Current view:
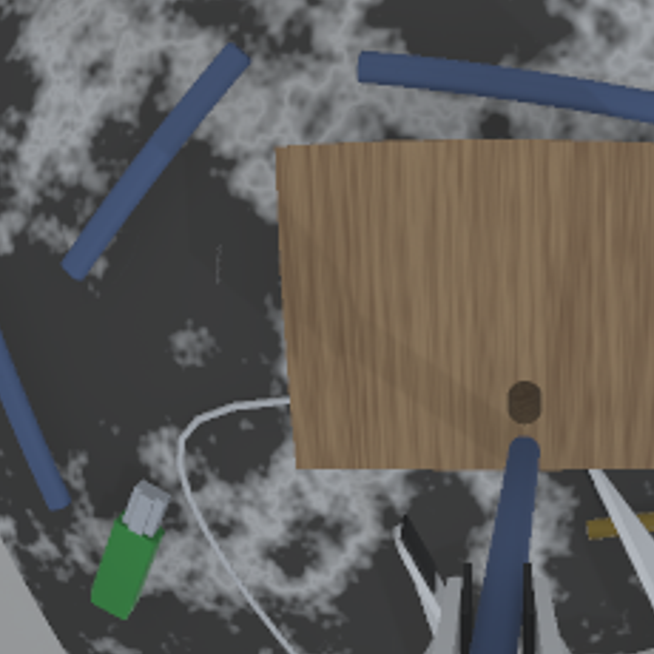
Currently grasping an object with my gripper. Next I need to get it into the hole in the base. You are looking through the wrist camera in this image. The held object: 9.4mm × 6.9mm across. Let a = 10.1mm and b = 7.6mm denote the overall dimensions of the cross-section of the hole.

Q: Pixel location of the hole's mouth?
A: x=524, y=402
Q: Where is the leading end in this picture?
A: x=524, y=454
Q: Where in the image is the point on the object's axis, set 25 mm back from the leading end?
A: x=516, y=508
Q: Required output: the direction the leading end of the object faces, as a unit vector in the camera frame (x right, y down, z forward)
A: [0.09, -0.39, 0.92]
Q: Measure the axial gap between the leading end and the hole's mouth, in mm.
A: 1
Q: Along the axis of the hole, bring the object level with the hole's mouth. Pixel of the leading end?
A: x=524, y=453
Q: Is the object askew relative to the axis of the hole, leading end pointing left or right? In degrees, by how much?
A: 5.6° right
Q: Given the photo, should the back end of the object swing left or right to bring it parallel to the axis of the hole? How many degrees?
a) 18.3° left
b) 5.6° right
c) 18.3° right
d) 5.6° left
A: b
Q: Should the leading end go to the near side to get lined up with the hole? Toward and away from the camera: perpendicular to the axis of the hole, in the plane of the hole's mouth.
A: Yes
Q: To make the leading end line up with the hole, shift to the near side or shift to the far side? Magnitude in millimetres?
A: 12 mm to the near side
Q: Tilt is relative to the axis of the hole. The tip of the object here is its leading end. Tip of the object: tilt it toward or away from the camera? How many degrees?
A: Away, 2.8°
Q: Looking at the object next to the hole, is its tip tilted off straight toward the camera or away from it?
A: Its tip is tilted off toward the camera.
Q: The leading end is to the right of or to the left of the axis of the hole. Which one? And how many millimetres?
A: 1 mm left
